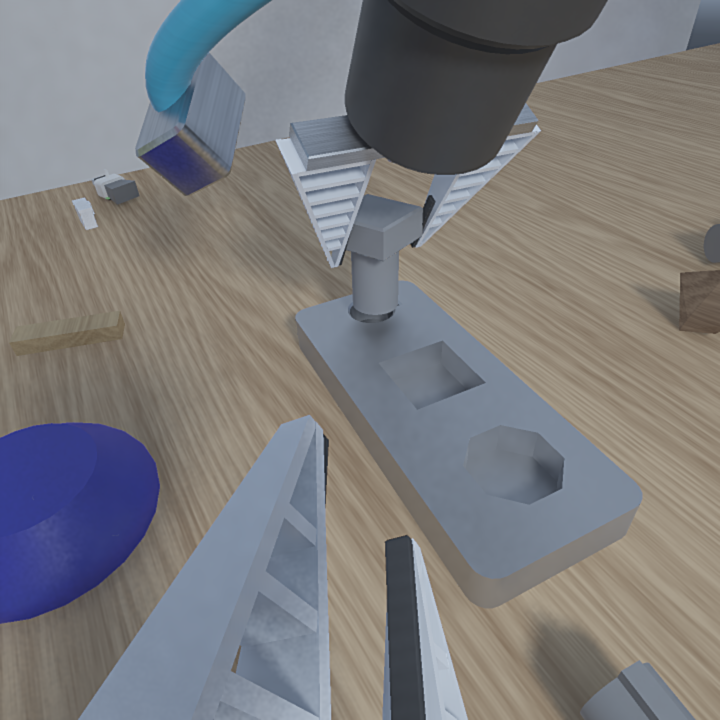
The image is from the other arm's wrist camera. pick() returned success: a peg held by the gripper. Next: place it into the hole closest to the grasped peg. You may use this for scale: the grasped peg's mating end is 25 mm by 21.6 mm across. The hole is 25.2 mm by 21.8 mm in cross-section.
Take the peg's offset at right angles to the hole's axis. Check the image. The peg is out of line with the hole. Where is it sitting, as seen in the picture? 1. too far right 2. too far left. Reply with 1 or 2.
1
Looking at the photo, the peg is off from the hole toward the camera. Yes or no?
Yes
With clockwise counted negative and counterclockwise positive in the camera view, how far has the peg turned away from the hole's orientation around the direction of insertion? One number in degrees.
+27.2°
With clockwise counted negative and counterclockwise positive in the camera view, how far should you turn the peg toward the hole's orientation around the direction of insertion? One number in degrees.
-27.2°
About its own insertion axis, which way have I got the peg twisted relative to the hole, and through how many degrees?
Counterclockwise, through 27.2 degrees.
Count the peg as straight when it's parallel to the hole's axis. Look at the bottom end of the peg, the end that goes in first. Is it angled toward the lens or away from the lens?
toward
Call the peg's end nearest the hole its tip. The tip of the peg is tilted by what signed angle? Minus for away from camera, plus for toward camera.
+2.7°
